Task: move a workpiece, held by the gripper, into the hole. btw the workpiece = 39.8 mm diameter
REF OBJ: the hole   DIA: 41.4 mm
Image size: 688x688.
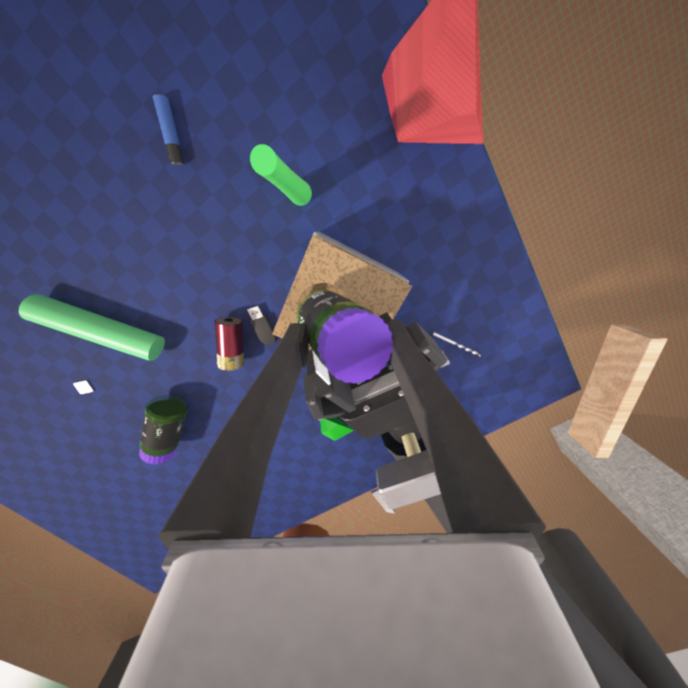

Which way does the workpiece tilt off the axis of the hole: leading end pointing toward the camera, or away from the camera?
away

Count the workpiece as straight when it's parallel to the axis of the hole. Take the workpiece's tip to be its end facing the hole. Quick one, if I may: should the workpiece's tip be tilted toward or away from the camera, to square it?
Toward

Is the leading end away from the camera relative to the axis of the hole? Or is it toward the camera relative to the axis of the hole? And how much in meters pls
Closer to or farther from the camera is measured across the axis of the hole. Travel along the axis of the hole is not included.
away, 0.0017 m

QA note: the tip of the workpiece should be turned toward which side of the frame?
Right

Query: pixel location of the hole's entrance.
(323, 309)

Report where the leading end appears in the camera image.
(322, 316)

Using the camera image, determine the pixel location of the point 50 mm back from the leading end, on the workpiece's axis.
(345, 336)

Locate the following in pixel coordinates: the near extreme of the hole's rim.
(329, 283)

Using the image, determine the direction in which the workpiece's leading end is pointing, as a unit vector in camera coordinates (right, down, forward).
[-0.33, -0.32, 0.89]

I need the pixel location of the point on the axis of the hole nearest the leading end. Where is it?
(322, 314)

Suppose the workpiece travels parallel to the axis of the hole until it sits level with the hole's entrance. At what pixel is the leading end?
(323, 311)

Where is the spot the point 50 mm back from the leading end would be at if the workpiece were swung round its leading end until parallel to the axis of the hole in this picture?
(316, 341)
